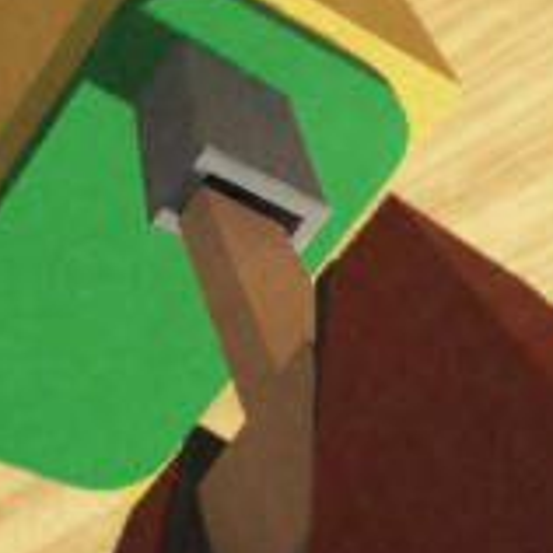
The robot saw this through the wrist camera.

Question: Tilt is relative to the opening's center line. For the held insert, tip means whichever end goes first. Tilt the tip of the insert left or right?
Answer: Right
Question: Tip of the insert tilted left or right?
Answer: Left
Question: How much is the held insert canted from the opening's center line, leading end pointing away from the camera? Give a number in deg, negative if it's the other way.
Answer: 5.1
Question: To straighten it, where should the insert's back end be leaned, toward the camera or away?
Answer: It should be leaned away from the camera.
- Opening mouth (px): [241, 217]
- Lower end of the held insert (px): [230, 221]
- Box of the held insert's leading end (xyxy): [176, 182, 283, 259]
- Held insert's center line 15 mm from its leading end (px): [271, 318]
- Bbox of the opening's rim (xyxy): [176, 172, 303, 260]
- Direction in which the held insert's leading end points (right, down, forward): [-0.26, -0.38, 0.89]
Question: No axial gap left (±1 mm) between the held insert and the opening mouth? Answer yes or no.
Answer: Yes
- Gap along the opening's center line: 0 mm
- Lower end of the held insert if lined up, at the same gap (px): [241, 220]
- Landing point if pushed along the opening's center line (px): [229, 219]
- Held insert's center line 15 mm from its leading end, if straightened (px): [257, 338]
